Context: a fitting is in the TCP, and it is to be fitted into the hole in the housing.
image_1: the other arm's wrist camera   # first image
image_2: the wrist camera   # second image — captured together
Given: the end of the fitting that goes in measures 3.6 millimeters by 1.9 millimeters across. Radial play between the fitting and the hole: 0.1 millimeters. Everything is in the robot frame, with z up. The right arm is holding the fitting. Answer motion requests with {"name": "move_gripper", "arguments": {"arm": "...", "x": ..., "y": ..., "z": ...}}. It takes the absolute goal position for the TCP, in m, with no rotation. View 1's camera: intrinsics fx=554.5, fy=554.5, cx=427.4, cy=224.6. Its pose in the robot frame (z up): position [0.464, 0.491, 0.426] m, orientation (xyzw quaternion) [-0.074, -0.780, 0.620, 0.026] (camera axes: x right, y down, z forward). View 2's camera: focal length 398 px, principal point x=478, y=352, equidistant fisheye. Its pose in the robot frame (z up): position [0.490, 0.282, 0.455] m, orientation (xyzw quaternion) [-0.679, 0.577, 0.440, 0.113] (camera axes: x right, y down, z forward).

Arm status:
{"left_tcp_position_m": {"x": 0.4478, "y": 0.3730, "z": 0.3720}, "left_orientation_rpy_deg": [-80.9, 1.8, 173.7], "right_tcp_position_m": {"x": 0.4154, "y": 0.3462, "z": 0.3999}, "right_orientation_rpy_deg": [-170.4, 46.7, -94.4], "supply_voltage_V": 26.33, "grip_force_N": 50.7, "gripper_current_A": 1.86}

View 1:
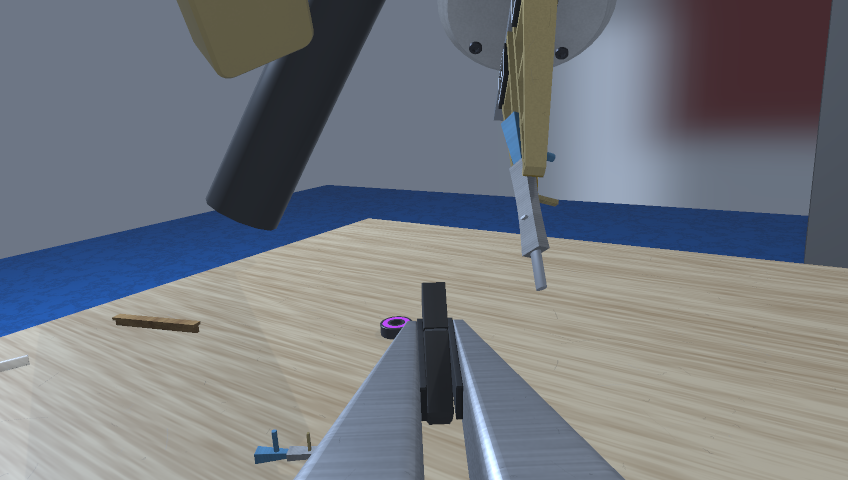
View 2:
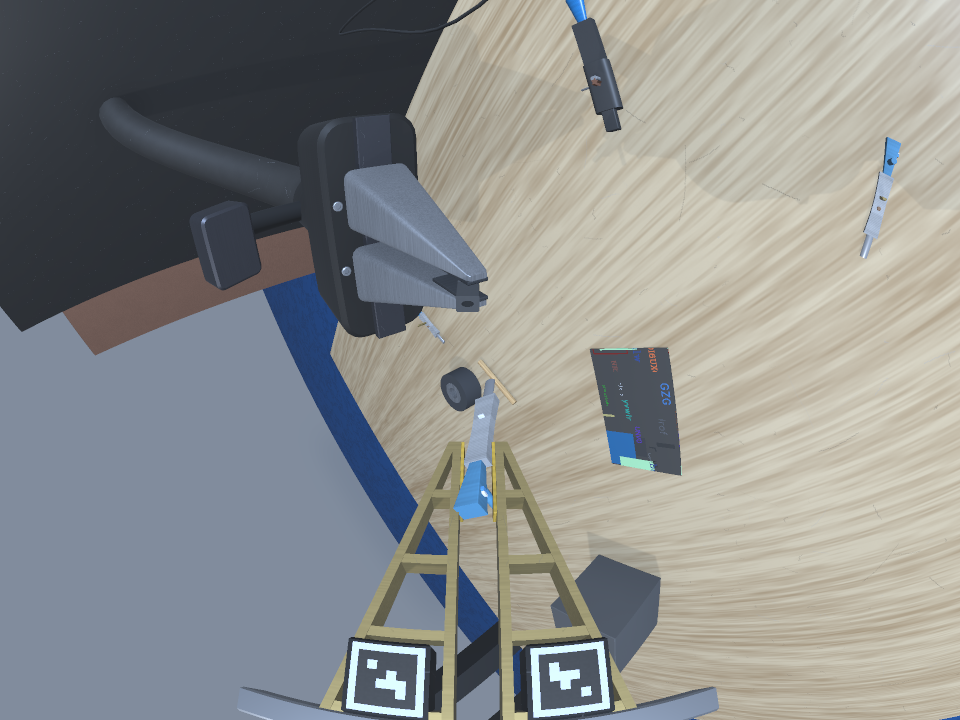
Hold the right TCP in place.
{"name": "move_gripper", "arguments": {"arm": "right", "x": 0.4154, "y": 0.3462, "z": 0.3999}}
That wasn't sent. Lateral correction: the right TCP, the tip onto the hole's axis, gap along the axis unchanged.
{"name": "move_gripper", "arguments": {"arm": "right", "x": 0.4432, "y": 0.3482, "z": 0.4061}}
